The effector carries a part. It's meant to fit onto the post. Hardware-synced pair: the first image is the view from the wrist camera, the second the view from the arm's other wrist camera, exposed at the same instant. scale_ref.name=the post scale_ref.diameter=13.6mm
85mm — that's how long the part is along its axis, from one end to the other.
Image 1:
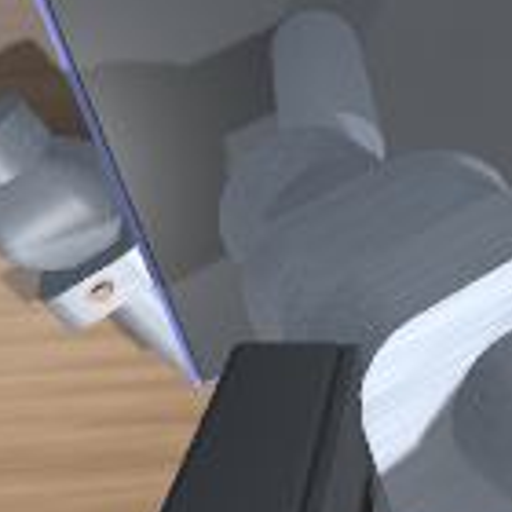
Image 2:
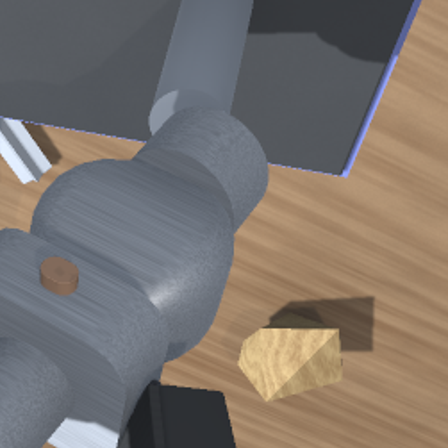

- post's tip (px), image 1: (334, 157)
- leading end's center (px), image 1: (297, 201)
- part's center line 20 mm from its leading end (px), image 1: (366, 261)
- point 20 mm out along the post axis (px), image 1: (349, 235)
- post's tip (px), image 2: (187, 123)
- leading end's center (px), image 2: (212, 162)
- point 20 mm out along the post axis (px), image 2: (168, 202)
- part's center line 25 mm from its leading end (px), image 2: (134, 254)
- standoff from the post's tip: 8.6 mm
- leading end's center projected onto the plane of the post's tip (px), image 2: (219, 129)
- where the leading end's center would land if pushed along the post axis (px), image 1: (293, 168)

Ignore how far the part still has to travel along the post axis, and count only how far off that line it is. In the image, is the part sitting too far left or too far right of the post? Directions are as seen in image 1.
Left

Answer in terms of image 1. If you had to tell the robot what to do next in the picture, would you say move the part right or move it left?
I'd say move it right.

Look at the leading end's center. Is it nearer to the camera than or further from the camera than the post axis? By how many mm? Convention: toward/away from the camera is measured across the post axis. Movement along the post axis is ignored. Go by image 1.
further, 0.6 mm

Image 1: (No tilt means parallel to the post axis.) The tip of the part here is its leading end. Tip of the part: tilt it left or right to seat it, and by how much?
Right by 20°

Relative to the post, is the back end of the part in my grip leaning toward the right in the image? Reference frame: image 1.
Yes

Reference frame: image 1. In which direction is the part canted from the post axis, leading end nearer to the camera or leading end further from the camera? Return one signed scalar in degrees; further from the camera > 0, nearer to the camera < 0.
4
